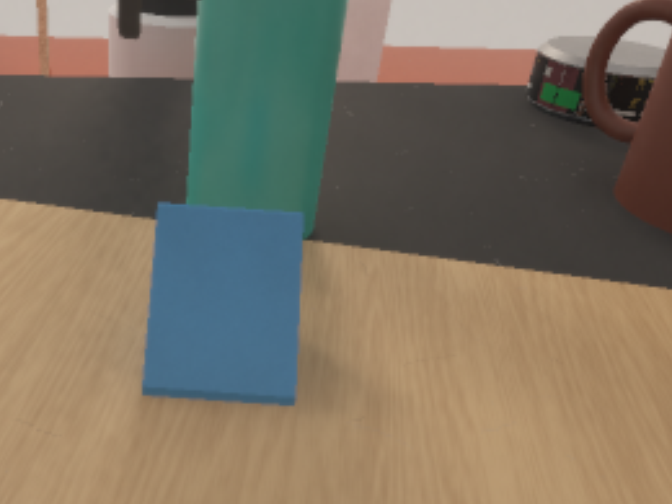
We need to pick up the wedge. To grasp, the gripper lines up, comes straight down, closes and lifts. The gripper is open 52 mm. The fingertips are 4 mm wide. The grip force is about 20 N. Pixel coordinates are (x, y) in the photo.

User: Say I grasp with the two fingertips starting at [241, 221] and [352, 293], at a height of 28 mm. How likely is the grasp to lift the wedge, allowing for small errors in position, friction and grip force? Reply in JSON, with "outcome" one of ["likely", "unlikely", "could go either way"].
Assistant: {"outcome": "unlikely"}
